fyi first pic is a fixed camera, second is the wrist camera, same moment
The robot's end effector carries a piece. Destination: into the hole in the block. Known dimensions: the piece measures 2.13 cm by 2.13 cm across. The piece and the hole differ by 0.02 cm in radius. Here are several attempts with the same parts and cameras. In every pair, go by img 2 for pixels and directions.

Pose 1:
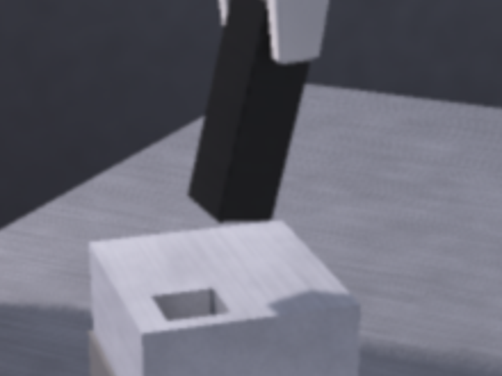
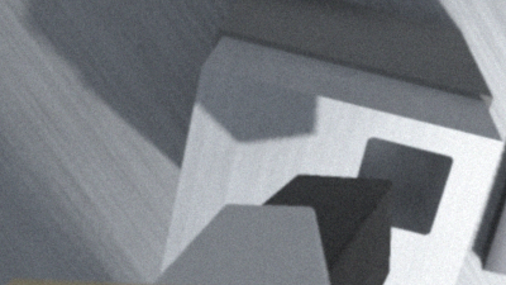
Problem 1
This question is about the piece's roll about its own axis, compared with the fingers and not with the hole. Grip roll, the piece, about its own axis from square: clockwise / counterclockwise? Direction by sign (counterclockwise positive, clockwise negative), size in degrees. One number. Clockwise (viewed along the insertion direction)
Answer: 2

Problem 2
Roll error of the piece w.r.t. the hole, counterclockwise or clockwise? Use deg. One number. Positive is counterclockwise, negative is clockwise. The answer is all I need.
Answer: 14

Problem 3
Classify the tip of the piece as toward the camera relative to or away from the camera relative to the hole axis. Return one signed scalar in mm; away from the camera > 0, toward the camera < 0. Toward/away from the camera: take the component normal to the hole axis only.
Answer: -3.7

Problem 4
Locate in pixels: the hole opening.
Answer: [399, 187]

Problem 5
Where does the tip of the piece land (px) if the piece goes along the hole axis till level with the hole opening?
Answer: [345, 174]

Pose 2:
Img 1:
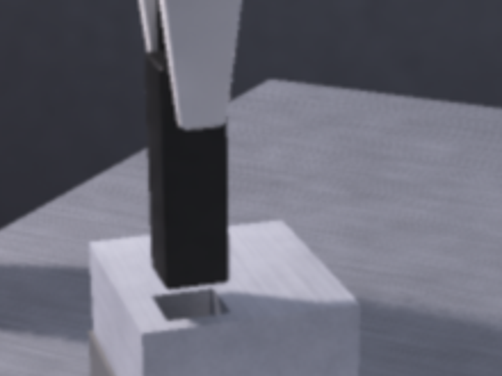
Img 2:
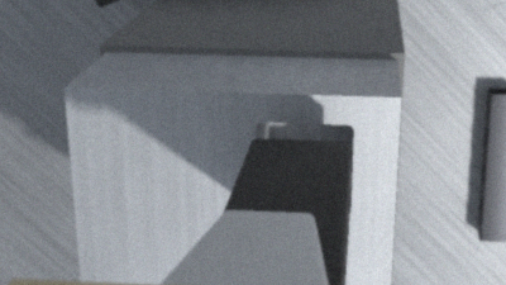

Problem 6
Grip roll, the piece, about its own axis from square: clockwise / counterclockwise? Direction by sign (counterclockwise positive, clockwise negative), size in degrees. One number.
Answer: 0

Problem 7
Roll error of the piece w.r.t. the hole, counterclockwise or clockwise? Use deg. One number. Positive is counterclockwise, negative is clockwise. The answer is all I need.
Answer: 0

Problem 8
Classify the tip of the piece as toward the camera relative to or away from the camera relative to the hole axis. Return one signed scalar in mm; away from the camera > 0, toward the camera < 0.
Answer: 0.0

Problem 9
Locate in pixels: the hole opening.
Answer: [304, 170]

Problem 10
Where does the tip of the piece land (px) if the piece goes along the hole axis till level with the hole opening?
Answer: [304, 170]
